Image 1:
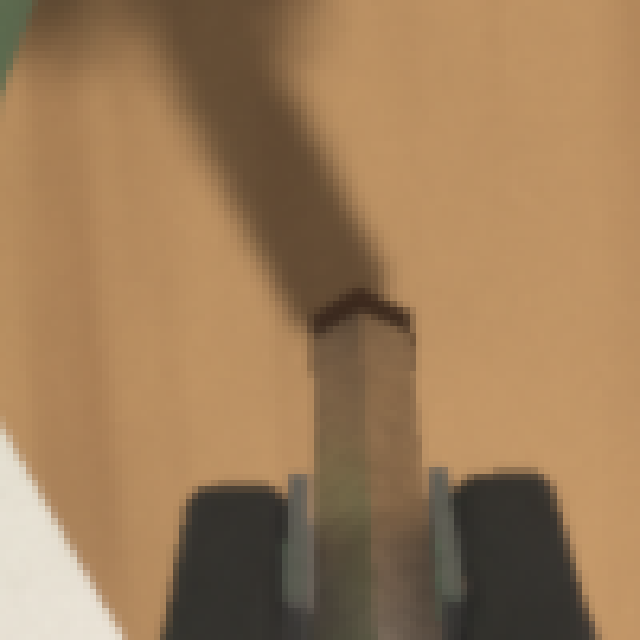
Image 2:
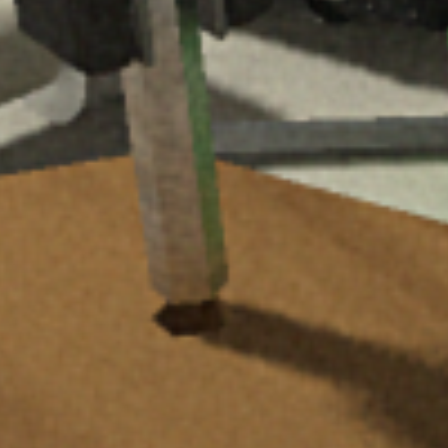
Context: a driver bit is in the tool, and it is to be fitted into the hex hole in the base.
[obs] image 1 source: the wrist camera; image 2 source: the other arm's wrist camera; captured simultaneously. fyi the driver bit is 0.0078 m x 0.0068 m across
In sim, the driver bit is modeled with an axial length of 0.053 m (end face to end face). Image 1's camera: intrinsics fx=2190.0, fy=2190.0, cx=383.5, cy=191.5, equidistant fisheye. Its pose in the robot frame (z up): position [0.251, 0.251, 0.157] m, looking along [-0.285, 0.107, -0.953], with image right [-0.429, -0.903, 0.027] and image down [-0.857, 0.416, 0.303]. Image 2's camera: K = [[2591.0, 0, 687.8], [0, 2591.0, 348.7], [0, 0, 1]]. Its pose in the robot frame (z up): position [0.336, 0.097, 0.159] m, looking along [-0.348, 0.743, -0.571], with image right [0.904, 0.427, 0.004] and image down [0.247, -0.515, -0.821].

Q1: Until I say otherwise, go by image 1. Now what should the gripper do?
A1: It's lined up and straight, so slide it straight in.
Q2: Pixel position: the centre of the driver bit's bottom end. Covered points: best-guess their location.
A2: (362, 360)
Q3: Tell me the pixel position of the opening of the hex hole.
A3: (362, 343)
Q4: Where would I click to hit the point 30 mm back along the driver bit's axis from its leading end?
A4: (372, 555)
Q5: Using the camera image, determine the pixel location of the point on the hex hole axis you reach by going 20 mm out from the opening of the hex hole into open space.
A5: (367, 460)
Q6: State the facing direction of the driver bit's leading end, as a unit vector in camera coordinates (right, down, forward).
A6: [-0.03, -0.30, 0.95]
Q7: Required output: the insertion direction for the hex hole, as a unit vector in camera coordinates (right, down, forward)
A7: [-0.03, -0.30, 0.95]
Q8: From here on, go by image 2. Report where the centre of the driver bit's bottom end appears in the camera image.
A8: (190, 287)
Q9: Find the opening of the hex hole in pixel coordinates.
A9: (194, 314)
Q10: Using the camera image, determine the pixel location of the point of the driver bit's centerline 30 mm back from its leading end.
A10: (157, 23)
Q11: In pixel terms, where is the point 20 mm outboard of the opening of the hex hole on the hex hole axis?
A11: (172, 144)
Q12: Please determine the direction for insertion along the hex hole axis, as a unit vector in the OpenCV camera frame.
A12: [0.00, 0.82, 0.57]
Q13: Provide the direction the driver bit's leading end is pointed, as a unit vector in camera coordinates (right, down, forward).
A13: [0.00, 0.82, 0.57]
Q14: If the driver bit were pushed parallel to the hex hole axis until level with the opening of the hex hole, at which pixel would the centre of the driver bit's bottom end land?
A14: (194, 314)
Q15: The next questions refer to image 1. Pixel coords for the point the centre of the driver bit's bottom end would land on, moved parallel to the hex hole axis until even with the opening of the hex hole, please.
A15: (362, 343)
